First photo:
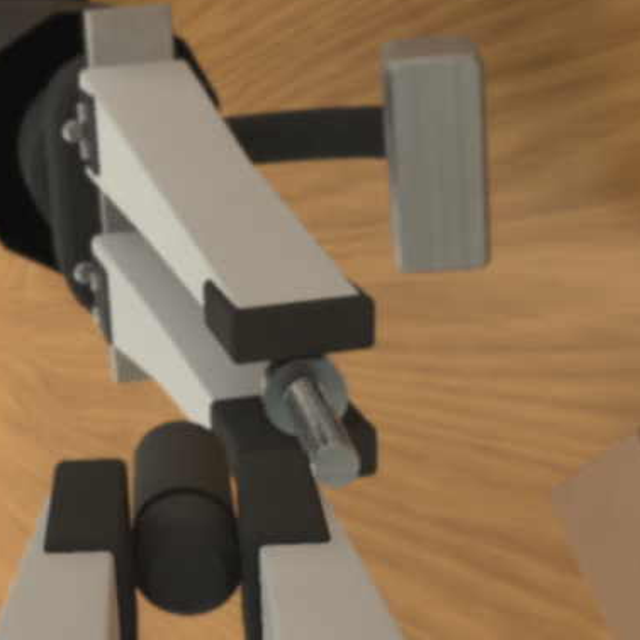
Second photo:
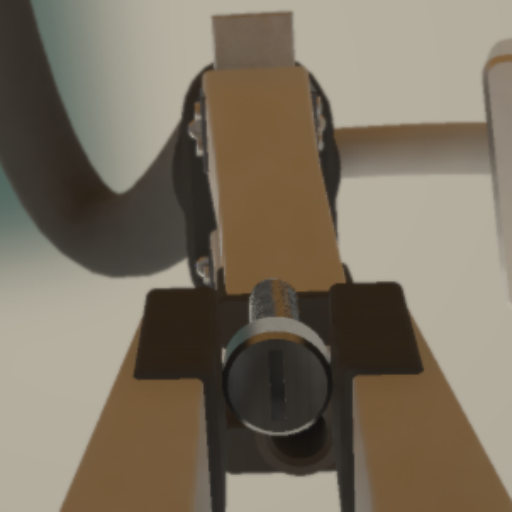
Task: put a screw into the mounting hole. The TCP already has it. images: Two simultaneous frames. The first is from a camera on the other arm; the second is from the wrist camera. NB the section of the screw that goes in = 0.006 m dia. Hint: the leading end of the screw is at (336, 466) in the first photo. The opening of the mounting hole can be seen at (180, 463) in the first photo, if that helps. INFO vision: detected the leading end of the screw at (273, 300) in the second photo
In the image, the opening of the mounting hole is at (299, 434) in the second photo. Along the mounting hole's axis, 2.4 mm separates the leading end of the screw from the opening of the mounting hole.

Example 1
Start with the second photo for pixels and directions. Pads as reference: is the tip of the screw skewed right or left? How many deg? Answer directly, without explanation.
0°
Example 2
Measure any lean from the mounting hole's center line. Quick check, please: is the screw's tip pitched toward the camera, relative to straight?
Yes
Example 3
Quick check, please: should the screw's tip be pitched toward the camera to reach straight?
No
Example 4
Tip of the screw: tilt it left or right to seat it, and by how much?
Left by 2°
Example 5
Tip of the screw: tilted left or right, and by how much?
Right by 2°
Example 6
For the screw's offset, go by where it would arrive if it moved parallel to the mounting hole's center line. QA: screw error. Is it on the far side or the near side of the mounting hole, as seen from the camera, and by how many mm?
Near side, 19 mm
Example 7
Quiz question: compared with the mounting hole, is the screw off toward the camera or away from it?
Toward it
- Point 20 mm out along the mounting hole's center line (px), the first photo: (176, 393)
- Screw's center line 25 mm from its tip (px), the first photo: (301, 387)
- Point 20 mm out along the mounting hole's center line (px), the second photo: (311, 507)
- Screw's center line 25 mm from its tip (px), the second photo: (277, 382)
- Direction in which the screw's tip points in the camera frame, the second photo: [0.10, -0.18, 0.98]
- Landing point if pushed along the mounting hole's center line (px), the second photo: (272, 294)
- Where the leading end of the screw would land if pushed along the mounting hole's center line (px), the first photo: (339, 476)
